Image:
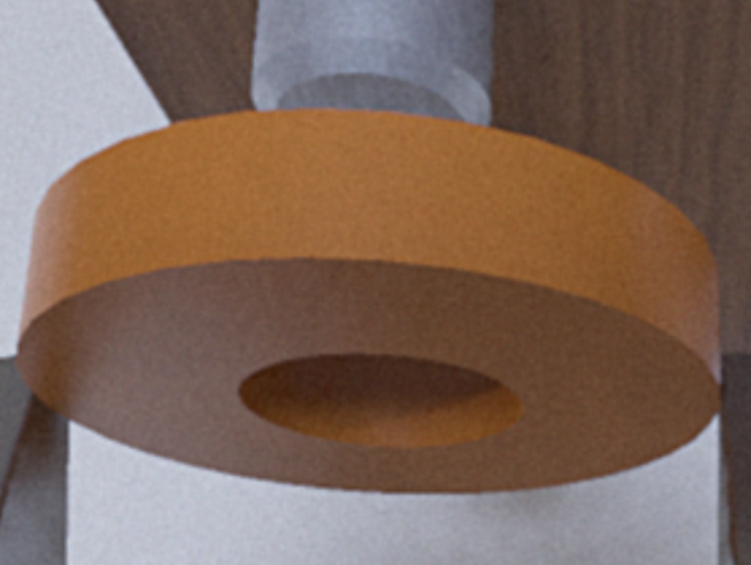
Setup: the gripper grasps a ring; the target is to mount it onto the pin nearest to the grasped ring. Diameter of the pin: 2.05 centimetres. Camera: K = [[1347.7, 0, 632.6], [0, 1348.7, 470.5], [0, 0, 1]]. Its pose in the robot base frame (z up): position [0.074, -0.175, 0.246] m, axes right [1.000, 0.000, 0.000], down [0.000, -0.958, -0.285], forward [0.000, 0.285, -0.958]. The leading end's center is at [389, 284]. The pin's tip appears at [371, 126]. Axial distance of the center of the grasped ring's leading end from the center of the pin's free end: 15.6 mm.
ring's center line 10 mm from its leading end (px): [383, 399]
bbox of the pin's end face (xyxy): [275, 73, 467, 173]
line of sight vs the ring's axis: 66°
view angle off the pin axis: 60°
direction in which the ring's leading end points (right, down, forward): [0.00, -0.96, 0.29]
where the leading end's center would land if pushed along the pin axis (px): [399, 116]
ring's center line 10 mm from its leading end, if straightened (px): [383, 399]
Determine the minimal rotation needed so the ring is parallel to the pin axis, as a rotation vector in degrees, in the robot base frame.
[0, 0, 0]
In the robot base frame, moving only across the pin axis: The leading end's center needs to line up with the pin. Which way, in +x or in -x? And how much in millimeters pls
-x, 3 mm
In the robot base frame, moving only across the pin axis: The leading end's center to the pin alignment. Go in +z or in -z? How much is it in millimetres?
-z, 2 mm
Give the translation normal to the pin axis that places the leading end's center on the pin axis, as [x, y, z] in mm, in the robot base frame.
[-2.7, 0.0, -1.7]
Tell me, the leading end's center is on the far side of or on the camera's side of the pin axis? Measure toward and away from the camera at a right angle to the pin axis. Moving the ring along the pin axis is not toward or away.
camera's side
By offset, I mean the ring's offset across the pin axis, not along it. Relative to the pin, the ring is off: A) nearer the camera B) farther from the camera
A
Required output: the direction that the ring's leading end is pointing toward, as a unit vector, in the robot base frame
[0.00, 1.00, 0.00]
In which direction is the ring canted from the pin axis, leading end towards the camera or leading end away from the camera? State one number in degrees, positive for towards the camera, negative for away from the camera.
0
